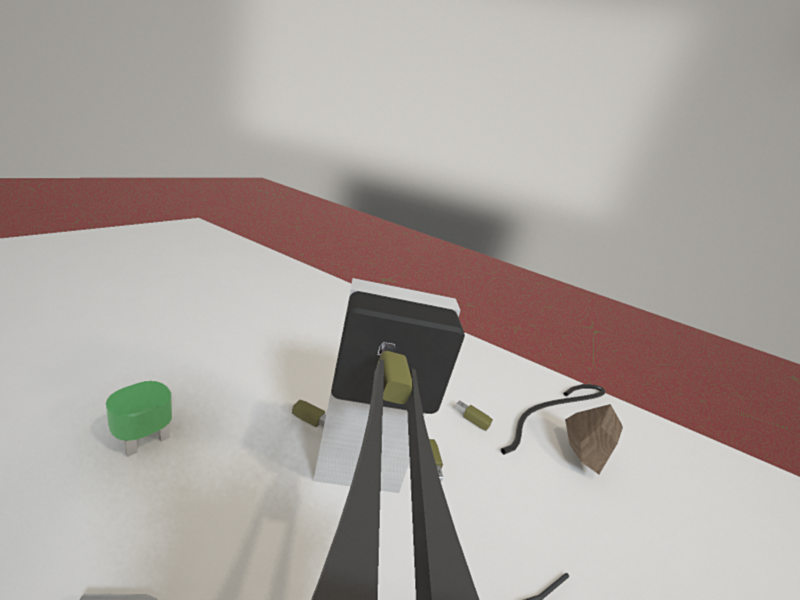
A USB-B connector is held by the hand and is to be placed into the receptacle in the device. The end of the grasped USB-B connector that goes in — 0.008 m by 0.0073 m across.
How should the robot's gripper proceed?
Tilt the USB-B connector's back end 4.6° left and 3.5° farther from the camera, pivoting on its tip. Turn it 7.0° counterclockwise, as seen from its back end. Shift the USB-B connector 1.1 mm left and 0.6 mm closer to the camera. Then slide it straight in.

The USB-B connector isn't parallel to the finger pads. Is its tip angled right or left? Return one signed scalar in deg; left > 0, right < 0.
3.8
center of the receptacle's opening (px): [387, 349]
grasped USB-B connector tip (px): [389, 351]
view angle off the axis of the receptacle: 32.5°
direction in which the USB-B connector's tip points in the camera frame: [-0.10, -0.36, 0.93]
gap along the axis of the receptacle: 0.6 mm
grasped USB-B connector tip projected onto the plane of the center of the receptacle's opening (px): [389, 350]
